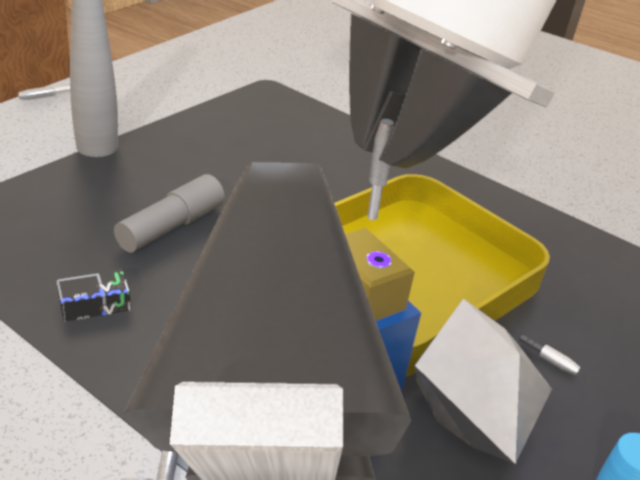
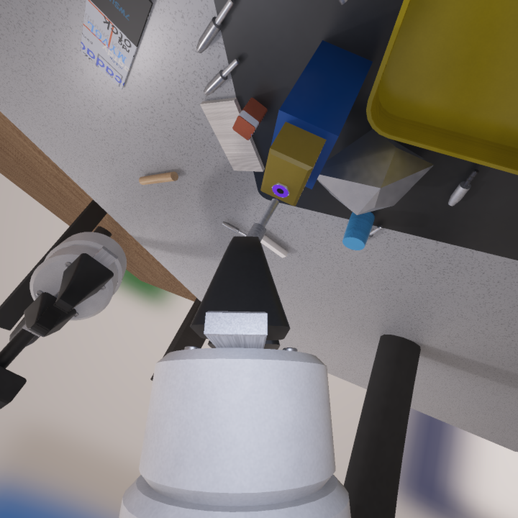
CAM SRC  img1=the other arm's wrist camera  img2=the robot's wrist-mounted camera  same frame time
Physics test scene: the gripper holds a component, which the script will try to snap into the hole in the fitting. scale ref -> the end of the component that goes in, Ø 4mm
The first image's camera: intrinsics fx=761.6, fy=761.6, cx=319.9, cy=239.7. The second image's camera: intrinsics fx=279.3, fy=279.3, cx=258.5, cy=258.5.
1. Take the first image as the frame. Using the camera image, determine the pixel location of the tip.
(372, 218)

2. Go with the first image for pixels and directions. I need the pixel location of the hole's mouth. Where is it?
(379, 259)

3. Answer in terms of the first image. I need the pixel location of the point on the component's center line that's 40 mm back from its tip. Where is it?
(385, 131)

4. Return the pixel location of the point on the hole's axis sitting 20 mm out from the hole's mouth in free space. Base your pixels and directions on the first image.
(387, 218)

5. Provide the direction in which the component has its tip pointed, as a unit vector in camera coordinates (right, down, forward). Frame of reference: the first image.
[-0.08, 0.79, 0.61]

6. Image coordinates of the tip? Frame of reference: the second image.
(276, 200)

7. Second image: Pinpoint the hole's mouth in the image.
(280, 191)

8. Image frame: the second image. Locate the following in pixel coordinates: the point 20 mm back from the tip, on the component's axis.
(257, 231)

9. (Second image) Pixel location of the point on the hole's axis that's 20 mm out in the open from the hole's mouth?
(265, 218)

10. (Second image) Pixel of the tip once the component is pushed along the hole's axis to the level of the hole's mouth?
(286, 180)

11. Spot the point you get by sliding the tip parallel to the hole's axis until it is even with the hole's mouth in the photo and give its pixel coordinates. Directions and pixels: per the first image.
(367, 245)

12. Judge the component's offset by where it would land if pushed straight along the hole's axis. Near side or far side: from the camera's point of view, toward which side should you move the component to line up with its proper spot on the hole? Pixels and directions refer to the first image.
Near side

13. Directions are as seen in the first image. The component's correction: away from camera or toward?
Toward the camera.

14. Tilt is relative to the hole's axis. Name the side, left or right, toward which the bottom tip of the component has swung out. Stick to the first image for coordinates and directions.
right

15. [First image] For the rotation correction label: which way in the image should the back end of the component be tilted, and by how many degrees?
Right, 2°

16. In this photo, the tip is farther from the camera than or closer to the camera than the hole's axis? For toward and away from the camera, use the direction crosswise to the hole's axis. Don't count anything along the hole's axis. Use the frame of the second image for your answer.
Closer
